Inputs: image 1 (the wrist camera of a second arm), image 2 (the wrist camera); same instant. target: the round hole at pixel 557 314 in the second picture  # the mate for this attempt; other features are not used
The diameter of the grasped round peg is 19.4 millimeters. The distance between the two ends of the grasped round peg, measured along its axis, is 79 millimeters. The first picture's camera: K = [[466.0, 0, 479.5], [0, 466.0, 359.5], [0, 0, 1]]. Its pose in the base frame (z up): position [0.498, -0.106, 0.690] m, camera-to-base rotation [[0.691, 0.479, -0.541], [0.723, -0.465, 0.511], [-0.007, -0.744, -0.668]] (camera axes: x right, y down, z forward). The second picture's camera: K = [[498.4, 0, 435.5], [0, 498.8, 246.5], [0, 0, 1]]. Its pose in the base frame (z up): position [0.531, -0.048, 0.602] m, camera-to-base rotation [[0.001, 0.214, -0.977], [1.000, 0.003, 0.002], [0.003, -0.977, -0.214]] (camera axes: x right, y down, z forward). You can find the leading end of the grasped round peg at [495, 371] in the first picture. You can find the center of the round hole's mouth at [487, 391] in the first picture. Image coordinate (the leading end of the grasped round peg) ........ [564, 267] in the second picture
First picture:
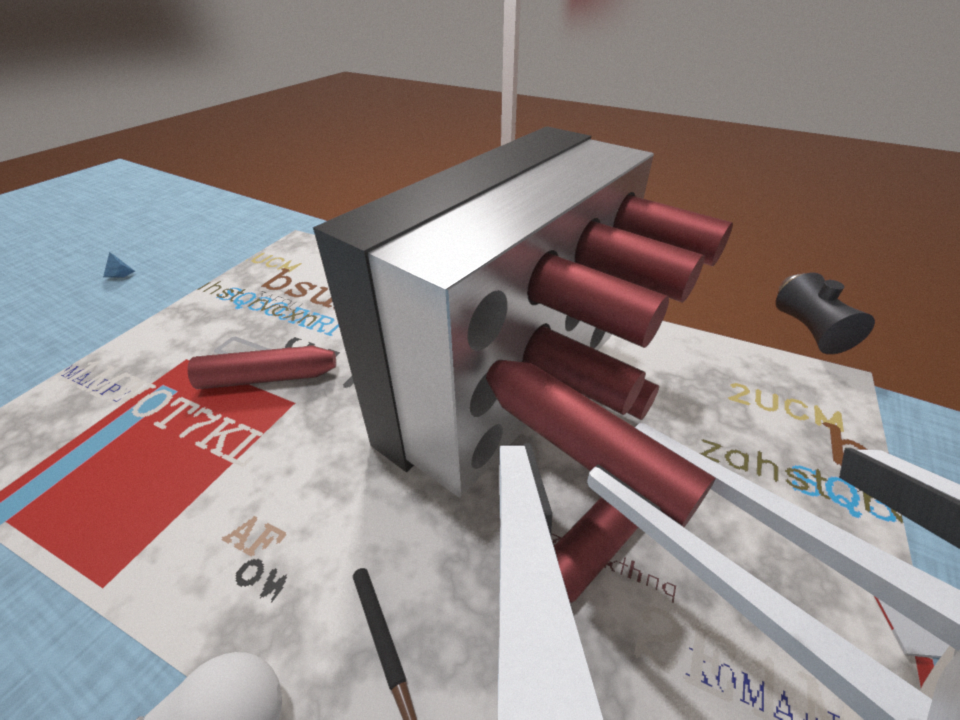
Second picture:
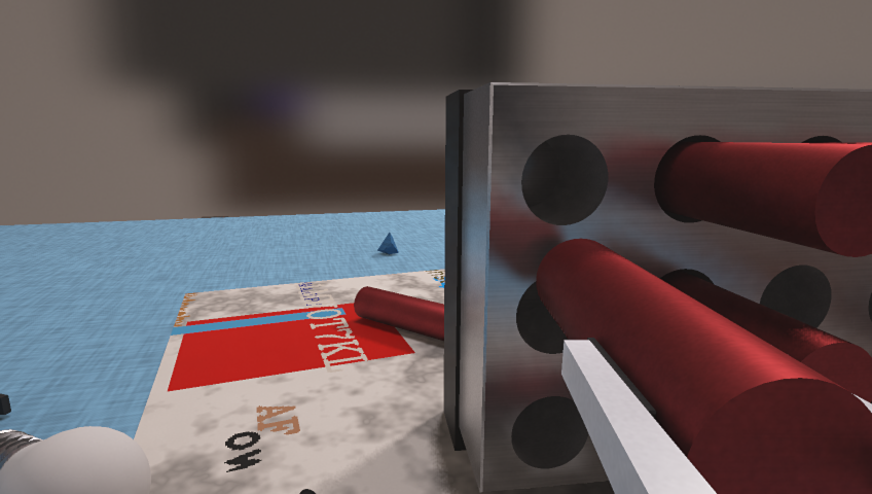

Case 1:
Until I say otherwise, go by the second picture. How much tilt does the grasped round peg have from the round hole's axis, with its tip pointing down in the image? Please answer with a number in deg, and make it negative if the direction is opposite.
0
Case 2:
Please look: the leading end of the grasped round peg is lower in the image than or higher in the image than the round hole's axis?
higher
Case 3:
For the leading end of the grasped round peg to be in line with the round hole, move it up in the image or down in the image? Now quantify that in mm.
down, 13.9 mm
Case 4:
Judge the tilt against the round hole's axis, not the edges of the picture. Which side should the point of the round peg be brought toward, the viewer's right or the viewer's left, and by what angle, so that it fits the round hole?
The viewer's left, 7°
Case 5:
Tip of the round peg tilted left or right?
Right
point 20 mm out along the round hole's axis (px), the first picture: [529, 415]
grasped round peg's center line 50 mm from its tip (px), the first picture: [608, 446]
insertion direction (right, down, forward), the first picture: [-0.78, -0.41, 0.47]
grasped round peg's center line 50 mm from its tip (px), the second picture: [650, 347]
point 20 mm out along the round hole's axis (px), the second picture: [589, 344]
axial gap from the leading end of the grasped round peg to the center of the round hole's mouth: 3.9 mm
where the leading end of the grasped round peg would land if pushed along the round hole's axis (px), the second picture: [558, 263]
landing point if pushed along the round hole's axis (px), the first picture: [487, 366]
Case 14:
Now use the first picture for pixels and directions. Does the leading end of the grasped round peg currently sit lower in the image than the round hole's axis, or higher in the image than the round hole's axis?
higher
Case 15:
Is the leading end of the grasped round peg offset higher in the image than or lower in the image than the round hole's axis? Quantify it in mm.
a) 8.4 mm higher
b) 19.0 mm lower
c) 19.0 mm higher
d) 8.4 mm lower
a
